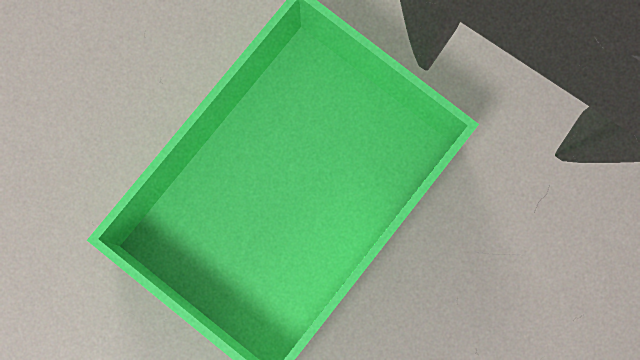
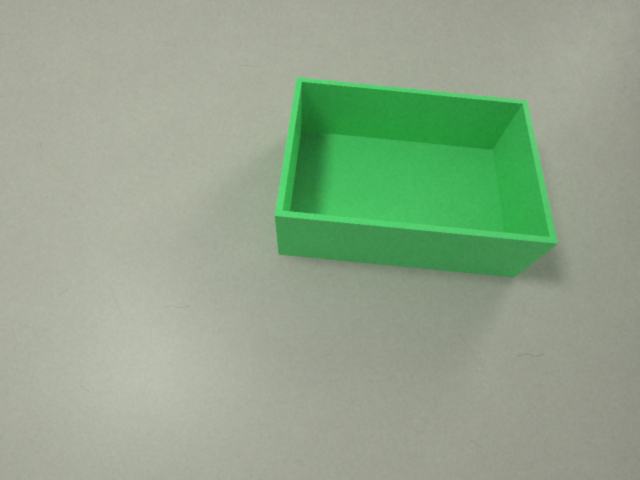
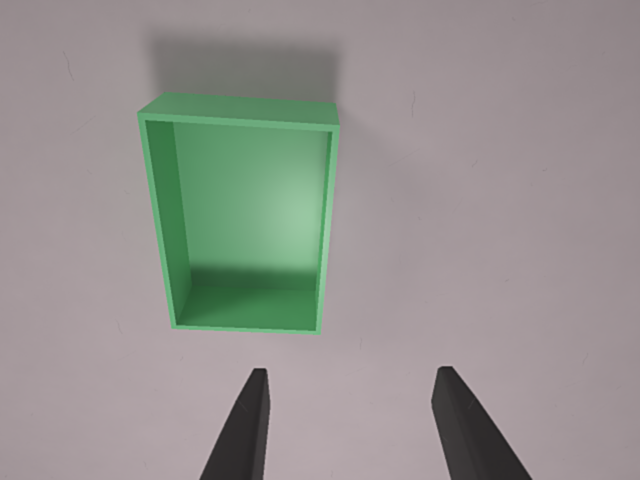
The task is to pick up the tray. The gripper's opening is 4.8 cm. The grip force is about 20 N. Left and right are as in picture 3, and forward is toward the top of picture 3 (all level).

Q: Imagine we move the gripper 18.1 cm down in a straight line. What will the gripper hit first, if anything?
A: Nothing
